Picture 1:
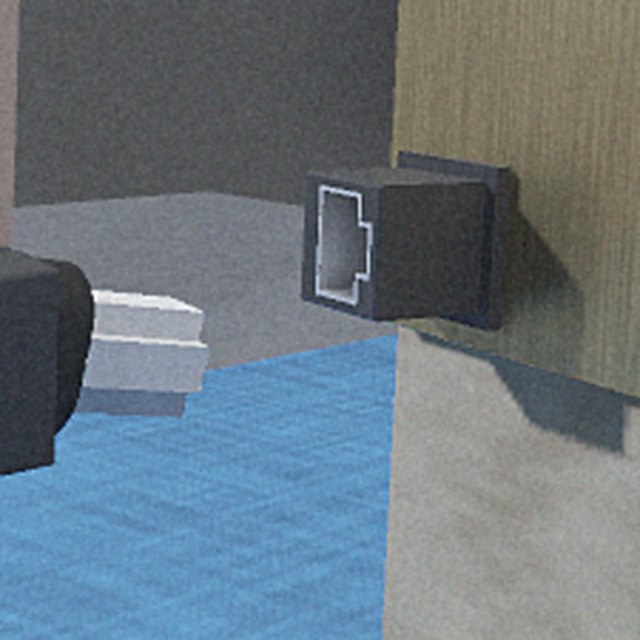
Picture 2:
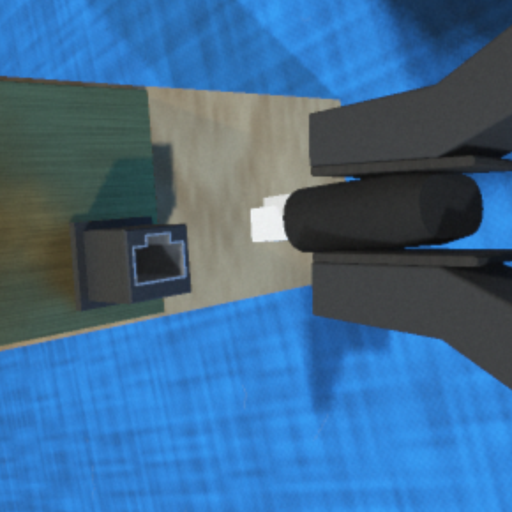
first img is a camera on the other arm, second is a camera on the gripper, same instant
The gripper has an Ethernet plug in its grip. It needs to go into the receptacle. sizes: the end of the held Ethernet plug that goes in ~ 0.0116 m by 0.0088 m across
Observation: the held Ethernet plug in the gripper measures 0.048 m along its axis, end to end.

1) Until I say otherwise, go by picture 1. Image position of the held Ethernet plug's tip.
(178, 357)
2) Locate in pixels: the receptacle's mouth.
(338, 244)
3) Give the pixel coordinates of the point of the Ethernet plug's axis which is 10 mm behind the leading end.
(99, 351)
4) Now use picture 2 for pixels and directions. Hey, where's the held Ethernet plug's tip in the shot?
(274, 224)
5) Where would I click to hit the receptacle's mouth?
(160, 262)
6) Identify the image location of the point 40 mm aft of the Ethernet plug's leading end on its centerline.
(414, 209)
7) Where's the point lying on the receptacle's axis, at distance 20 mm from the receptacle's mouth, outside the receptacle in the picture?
(220, 263)
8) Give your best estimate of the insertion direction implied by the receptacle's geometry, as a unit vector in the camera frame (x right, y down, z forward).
[-0.77, 0.03, 0.64]
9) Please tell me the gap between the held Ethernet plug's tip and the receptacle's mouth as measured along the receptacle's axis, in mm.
25.8 mm
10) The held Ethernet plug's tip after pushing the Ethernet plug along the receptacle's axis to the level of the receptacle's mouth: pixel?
(194, 227)
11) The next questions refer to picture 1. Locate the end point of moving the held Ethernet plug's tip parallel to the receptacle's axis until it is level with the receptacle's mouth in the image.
(368, 337)
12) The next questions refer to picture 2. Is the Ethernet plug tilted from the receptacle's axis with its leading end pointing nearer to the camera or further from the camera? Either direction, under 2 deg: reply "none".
Further
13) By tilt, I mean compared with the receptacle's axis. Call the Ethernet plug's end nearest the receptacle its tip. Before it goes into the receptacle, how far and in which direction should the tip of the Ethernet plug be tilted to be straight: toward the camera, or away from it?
9° toward the camera
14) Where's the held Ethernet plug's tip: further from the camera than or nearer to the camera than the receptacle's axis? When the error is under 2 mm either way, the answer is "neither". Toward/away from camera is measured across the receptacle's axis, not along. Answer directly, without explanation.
Further
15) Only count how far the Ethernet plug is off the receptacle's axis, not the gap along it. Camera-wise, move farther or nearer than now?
Nearer
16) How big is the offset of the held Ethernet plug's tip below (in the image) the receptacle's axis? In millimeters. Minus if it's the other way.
-7.8
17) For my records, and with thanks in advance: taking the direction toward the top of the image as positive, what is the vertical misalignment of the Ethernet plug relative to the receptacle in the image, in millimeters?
+7.8 mm
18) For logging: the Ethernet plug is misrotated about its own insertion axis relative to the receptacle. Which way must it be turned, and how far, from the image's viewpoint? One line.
counterclockwise 3 degrees
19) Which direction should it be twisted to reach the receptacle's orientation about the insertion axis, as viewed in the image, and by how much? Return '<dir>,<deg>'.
counterclockwise,3
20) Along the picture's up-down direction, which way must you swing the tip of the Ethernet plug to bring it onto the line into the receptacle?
Upward
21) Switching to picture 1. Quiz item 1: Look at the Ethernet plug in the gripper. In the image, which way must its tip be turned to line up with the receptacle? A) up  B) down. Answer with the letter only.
A
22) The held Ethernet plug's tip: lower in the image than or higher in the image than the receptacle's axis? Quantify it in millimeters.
Lower, 11.2 mm
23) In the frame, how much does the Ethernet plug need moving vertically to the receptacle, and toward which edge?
11.2 mm, toward the top edge
